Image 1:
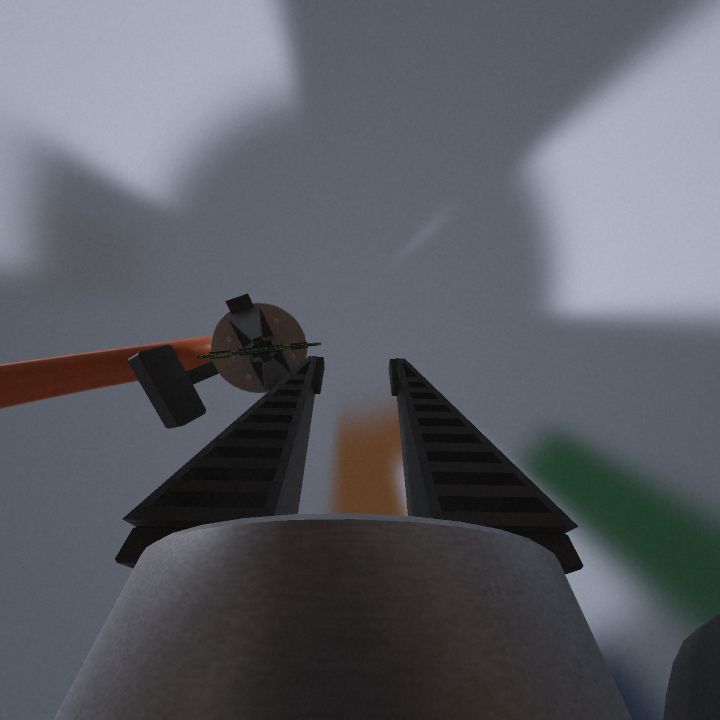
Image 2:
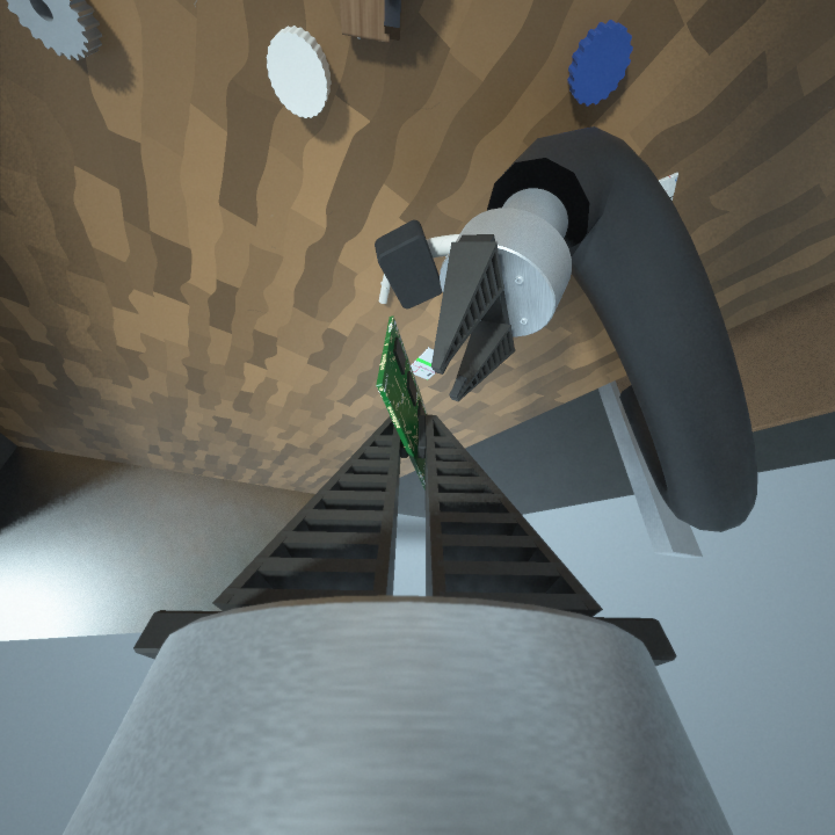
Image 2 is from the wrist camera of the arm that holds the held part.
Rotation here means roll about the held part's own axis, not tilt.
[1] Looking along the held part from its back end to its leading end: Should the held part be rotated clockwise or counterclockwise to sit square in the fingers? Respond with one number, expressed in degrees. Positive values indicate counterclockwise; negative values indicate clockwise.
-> -17
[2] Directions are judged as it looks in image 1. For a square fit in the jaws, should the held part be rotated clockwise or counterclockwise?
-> Counterclockwise
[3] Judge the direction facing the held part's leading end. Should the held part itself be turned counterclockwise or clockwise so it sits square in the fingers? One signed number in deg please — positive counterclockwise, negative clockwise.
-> +17
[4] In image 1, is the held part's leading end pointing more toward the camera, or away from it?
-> Toward
